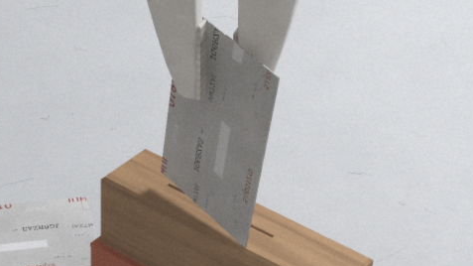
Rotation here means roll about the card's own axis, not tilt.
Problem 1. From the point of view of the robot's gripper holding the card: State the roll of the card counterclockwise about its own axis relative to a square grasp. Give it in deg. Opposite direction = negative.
-31

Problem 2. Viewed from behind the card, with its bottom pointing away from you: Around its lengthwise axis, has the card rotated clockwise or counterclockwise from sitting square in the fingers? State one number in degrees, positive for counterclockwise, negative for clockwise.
-31
